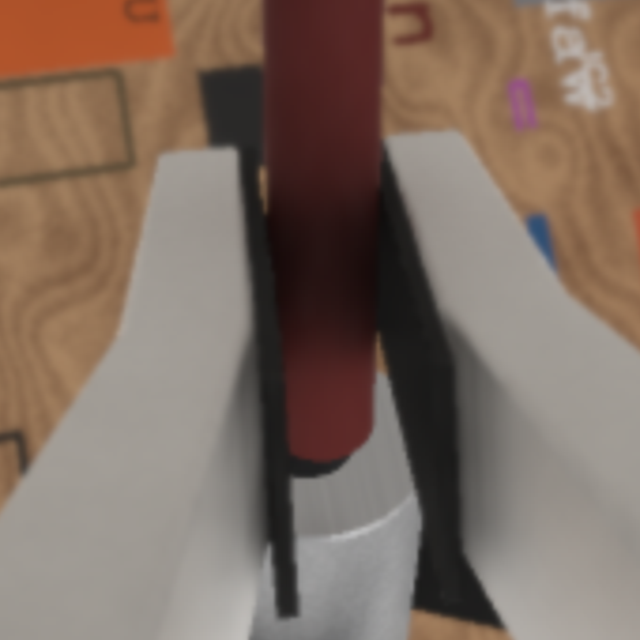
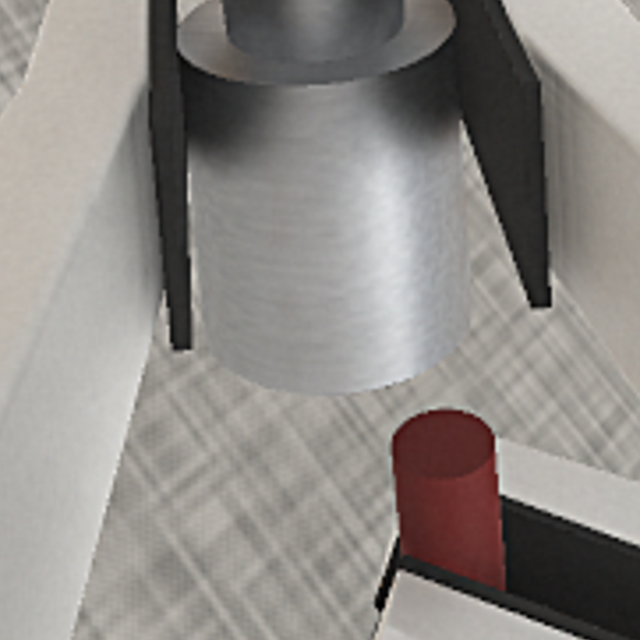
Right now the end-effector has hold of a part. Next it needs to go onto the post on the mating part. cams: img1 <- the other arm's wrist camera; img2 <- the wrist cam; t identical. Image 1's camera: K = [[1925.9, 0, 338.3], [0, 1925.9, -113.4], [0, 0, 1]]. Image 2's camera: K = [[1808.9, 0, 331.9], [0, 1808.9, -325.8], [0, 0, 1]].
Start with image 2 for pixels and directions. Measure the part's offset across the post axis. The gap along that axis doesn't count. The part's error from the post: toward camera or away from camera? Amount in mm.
Away from camera, 2.4 mm.
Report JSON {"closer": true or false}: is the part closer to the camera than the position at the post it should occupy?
{"closer": false}
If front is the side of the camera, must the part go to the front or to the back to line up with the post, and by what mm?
To the front, 2.4 mm.
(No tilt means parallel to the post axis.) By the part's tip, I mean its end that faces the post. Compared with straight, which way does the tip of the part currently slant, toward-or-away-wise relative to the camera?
Toward the camera
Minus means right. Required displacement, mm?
-6.7 mm
